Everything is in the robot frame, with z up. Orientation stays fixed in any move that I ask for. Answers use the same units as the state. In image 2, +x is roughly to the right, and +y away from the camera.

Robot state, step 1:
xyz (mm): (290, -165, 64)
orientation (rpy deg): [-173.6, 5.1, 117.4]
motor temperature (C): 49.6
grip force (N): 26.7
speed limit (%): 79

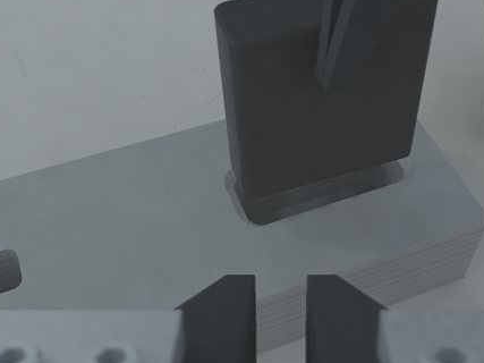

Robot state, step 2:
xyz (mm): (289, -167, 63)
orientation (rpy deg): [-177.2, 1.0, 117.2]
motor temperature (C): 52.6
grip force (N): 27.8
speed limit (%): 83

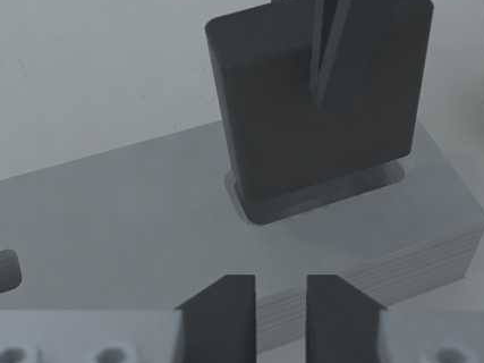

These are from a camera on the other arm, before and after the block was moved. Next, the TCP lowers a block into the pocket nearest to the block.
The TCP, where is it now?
(289, -167, 63)

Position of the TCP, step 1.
(290, -165, 64)

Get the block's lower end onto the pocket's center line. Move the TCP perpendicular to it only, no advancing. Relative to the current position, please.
(0, 4, 0)
